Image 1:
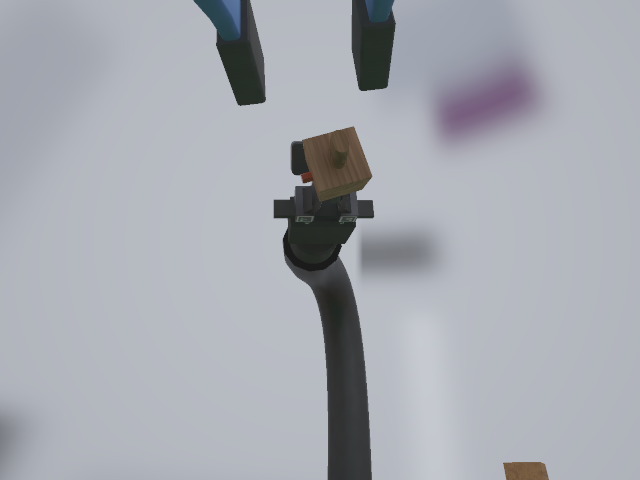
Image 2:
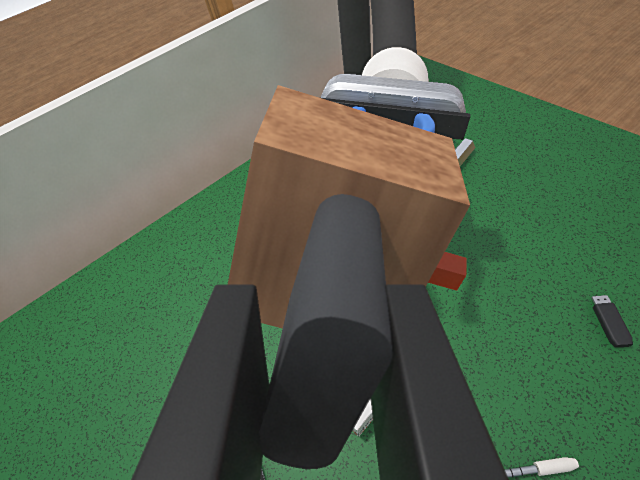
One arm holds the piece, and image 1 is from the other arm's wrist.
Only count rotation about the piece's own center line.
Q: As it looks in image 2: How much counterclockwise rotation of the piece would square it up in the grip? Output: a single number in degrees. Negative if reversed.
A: 15.4
